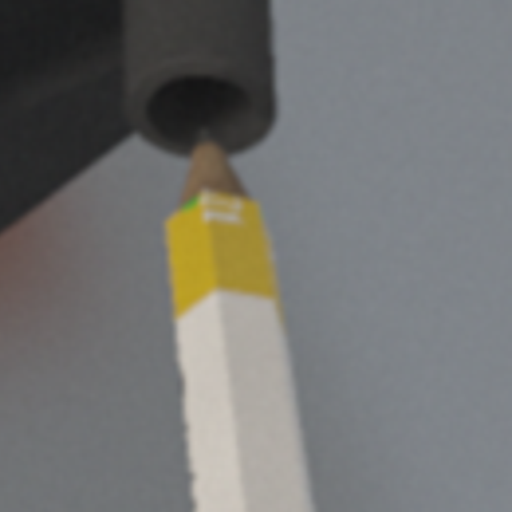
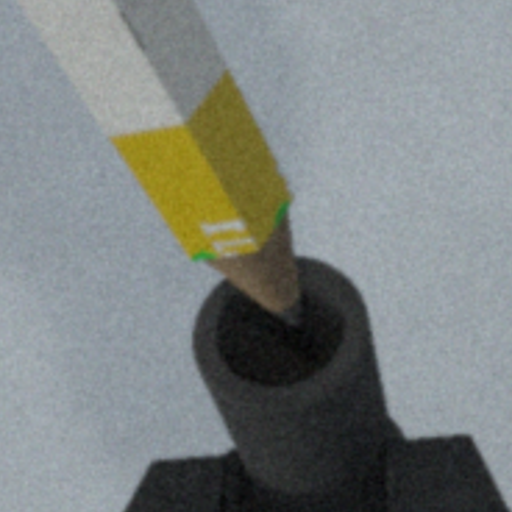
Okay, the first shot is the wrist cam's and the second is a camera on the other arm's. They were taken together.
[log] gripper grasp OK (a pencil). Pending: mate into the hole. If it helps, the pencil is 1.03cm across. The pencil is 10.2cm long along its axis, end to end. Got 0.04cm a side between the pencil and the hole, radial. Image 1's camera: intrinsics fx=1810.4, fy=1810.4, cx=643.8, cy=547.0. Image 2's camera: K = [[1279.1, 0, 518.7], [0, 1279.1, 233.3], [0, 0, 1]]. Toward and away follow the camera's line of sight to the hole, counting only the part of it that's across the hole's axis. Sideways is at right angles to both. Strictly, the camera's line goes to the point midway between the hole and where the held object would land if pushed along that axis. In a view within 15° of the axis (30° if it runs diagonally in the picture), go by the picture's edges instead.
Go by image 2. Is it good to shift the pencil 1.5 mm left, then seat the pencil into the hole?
Not yet. Swing the pencil's tail end 8° right and 9° closer to the camera, pivoting on its leading end. Then make that move, and guide it straight in.

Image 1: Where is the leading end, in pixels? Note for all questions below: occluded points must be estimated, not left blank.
(206, 132)

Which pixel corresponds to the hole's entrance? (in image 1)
(201, 112)

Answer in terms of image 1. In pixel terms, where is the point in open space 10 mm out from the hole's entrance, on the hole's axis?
(203, 189)

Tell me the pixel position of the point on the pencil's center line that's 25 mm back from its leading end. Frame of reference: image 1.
(227, 296)

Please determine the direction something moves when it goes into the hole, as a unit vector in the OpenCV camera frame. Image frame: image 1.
[-0.14, -0.87, 0.47]

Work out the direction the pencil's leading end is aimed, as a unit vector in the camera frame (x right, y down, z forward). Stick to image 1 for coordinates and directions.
[-0.23, -0.75, 0.62]

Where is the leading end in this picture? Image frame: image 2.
(296, 320)

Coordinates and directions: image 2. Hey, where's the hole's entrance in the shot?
(280, 329)

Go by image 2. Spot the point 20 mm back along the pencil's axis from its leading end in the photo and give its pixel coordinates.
(208, 172)

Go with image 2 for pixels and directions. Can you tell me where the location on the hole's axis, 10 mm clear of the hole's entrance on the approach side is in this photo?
(260, 270)

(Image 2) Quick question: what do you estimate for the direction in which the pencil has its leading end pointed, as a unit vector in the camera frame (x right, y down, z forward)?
[0.18, 0.59, 0.79]

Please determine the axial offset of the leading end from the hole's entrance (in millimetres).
1.3

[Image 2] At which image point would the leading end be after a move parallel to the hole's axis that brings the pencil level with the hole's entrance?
(298, 327)

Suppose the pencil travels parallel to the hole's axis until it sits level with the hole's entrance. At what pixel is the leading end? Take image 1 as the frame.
(205, 123)
